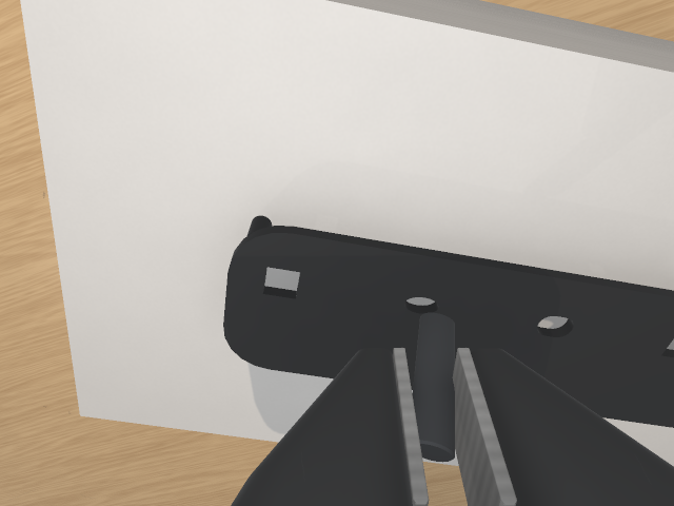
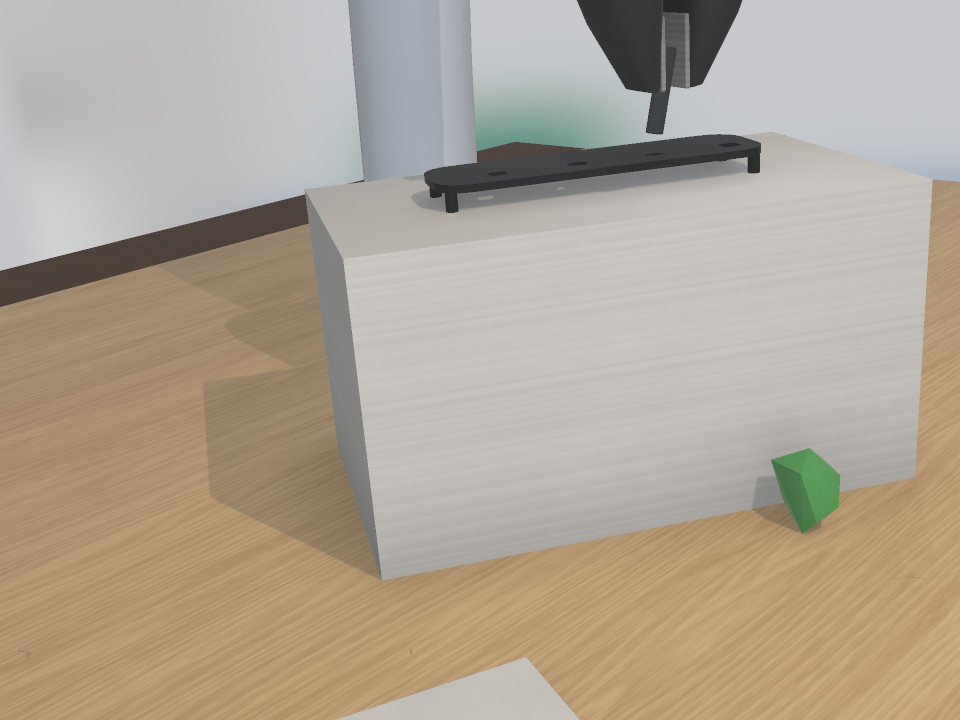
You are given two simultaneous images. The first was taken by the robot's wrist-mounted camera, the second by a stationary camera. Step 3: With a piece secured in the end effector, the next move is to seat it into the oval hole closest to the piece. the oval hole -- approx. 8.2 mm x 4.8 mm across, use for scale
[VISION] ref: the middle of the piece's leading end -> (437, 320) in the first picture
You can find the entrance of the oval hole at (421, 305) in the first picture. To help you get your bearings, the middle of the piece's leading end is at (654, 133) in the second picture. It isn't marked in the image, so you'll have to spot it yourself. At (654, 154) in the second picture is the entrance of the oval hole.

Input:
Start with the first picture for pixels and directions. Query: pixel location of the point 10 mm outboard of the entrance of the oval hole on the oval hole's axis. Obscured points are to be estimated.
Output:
(427, 334)
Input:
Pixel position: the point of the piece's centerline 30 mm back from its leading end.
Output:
(431, 430)
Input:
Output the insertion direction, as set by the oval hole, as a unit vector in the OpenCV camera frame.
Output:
[0.02, -0.54, 0.84]
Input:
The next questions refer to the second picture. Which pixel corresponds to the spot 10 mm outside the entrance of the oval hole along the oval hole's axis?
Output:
(653, 129)
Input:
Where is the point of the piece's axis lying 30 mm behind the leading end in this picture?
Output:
(666, 58)
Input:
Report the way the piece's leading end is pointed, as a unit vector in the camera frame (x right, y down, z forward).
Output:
[-0.12, 0.95, 0.30]
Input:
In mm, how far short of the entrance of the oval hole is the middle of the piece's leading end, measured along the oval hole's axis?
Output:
9.1 mm
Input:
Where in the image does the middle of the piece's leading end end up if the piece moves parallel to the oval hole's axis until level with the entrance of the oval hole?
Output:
(654, 155)
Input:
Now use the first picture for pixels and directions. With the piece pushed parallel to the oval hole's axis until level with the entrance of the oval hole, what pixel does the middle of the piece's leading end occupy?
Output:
(430, 294)
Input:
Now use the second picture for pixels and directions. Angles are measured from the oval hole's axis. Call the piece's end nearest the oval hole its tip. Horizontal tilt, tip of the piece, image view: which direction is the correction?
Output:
Right
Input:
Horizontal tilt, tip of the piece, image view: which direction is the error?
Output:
Left
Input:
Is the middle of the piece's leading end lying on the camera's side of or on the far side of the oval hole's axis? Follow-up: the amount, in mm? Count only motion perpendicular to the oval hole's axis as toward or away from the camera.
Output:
Camera's side, 3.7 mm
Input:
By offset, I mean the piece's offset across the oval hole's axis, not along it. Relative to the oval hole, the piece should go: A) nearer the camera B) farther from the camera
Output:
B
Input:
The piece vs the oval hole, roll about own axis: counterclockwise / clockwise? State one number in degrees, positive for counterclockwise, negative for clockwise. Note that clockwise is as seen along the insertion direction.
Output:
1.7
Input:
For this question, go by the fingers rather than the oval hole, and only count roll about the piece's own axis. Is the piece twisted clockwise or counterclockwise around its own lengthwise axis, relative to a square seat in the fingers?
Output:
Clockwise
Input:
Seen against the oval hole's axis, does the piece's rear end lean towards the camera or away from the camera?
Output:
Away
